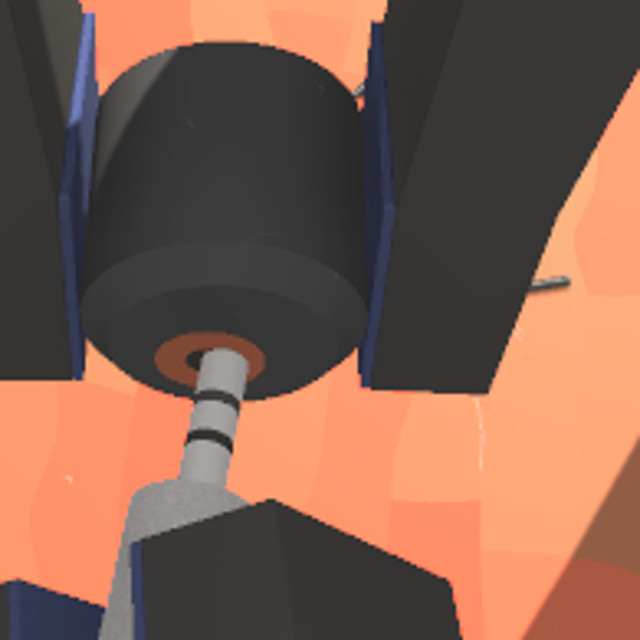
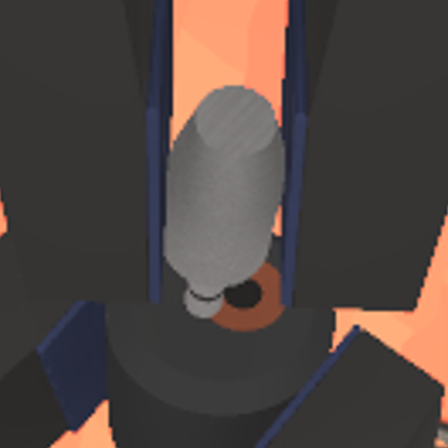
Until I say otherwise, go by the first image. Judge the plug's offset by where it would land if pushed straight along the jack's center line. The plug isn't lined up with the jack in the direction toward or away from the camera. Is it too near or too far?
Too near
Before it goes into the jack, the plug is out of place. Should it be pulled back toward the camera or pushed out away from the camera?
Pushed out
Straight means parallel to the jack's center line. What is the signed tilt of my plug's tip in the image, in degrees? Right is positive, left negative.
8°
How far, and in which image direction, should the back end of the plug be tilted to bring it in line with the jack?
8° to the right
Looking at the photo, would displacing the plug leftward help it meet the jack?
Yes
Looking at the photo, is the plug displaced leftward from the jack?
No
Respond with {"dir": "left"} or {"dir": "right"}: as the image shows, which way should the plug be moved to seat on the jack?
{"dir": "left"}
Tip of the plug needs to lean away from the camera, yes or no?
No
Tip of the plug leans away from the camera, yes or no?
Yes
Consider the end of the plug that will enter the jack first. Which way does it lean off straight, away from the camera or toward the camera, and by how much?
Away from the camera, 6°
